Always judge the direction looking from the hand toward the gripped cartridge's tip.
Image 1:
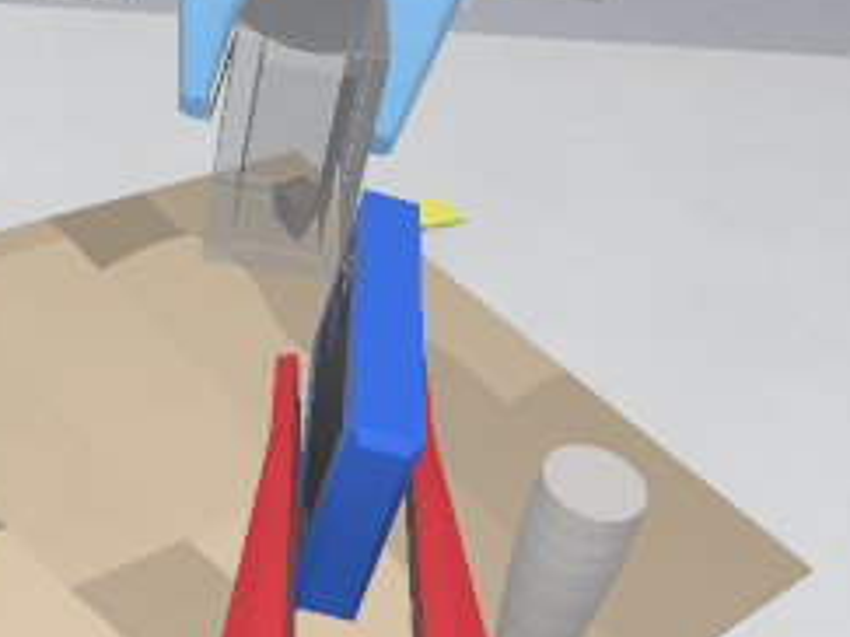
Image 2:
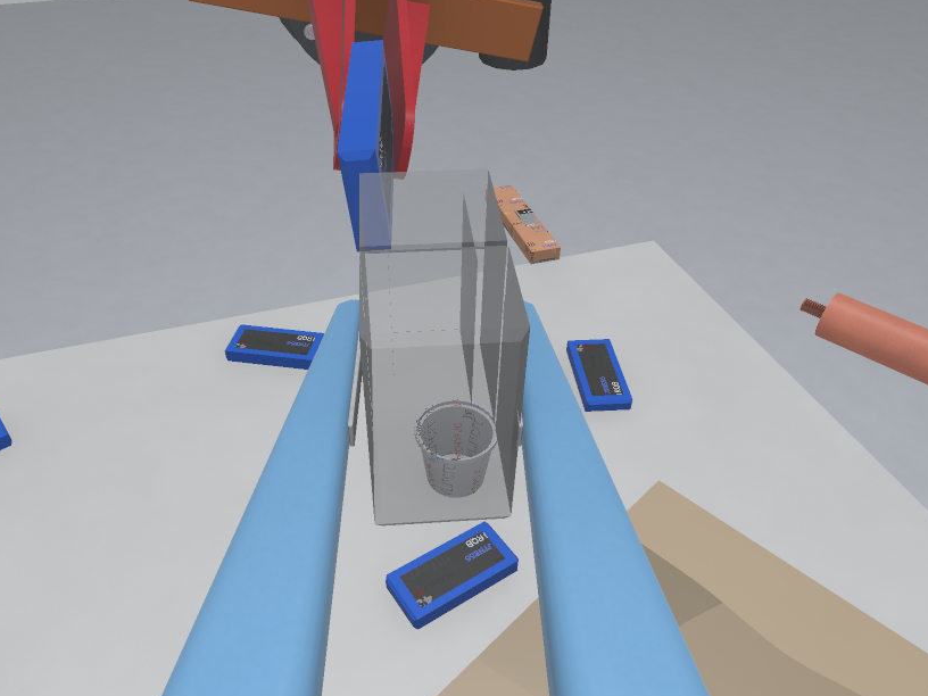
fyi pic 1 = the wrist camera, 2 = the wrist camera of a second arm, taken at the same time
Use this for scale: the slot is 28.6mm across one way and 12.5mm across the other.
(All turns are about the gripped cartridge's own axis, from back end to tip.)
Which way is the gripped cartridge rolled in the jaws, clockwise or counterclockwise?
Clockwise
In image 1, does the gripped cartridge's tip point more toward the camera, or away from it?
Away
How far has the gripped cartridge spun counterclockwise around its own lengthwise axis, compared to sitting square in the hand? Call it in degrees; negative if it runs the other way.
-17
